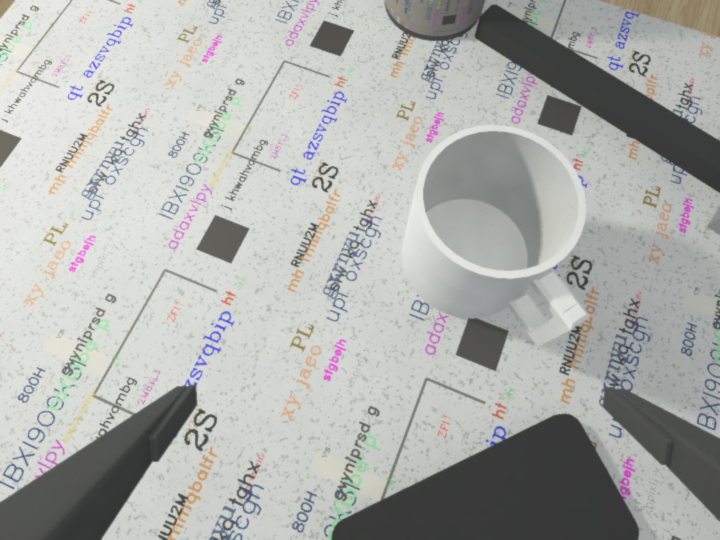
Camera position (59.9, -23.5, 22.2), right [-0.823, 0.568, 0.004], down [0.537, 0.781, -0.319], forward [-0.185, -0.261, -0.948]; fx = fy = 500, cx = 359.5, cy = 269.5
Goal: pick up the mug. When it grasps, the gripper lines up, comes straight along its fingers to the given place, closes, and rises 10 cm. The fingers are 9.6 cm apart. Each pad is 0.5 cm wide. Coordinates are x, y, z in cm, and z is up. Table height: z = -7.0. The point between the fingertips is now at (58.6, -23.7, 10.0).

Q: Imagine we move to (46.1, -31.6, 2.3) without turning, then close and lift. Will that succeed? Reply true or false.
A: false

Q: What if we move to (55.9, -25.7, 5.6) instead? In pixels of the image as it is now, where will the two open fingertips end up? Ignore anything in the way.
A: (277, 311) and (558, 313)

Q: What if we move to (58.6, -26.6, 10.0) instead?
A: (140, 297) and (522, 300)

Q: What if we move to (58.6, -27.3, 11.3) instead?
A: (105, 259) and (522, 262)

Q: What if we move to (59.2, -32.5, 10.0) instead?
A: (26, 144) and (369, 146)

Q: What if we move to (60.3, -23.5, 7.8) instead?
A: (169, 445) and (522, 447)

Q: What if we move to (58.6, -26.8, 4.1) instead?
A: (205, 336) and (468, 338)

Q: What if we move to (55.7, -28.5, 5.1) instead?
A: (245, 250) and (508, 251)
